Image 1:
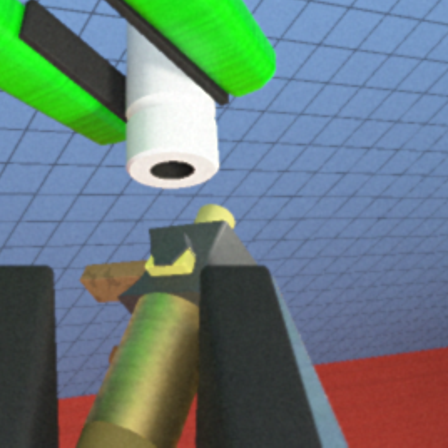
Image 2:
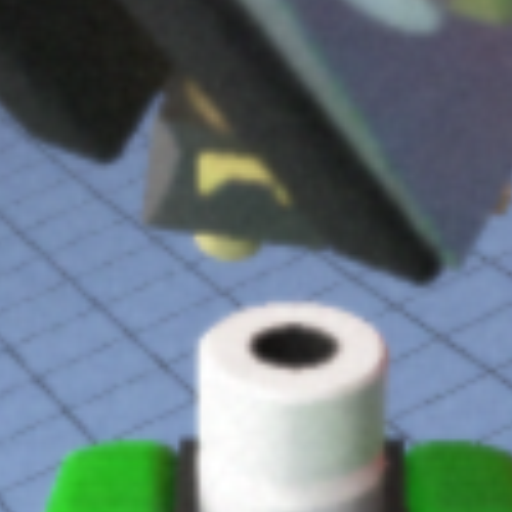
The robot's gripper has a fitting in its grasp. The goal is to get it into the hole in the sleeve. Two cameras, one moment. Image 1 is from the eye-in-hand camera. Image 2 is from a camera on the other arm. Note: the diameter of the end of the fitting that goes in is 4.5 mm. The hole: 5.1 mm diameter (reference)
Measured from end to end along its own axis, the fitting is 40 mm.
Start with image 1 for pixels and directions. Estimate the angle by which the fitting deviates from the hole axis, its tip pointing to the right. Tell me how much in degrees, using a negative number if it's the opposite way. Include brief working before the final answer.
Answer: Tip at x=216, y=216
20 mm back along its center line: x=157, y=366
If it were straight, that would be at x=228, y=398
The difference has a component of 68.7 px to the left
At about 9.81 px/mm, that's 68.7 / 9.81 = 7.0 mm
Its tail end leans asin(7.0 / 20) = 20° that way, so its tip points to the right
So: 20

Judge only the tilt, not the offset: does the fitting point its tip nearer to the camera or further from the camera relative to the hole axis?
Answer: further

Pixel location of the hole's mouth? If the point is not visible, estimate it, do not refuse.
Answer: x=172, y=170

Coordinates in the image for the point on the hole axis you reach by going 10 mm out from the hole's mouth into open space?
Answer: x=175, y=250

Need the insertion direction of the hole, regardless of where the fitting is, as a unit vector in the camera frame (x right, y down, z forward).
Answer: [0.00, -0.84, 0.54]

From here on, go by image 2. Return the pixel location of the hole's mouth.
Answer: x=294, y=346

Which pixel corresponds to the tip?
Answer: x=229, y=232

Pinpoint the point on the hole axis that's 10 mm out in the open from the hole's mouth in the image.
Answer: x=296, y=195

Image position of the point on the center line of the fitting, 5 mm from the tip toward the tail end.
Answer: x=240, y=180

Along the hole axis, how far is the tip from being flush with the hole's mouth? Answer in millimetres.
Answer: 5.9 mm

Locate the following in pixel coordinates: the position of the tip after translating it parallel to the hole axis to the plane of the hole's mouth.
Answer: x=229, y=319

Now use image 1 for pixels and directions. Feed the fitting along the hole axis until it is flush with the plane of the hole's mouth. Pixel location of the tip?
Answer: x=213, y=170

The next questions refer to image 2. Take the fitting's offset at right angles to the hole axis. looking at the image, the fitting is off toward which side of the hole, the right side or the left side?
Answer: the left side

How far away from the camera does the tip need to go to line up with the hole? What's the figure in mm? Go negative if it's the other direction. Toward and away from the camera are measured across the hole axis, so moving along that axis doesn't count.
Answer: -3.2

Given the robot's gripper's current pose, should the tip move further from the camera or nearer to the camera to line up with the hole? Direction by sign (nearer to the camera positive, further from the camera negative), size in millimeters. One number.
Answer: 3.2

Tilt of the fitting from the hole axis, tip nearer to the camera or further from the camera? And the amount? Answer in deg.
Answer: 26° further

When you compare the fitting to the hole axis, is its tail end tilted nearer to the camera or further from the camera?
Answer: nearer
